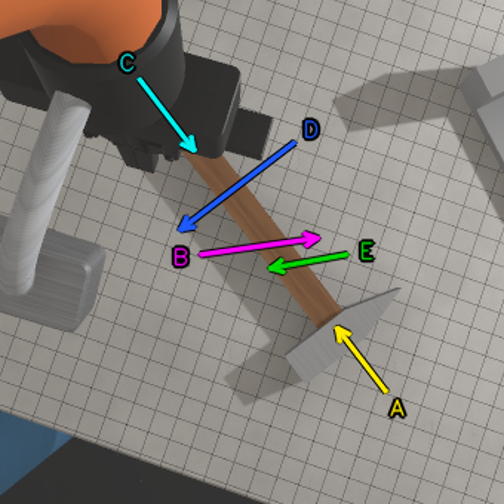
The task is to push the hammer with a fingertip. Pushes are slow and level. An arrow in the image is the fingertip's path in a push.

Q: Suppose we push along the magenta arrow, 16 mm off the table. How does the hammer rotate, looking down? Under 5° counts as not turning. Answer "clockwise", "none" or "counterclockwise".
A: clockwise

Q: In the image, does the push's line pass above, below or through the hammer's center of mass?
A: Above it

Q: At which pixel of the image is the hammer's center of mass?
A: [326, 321]
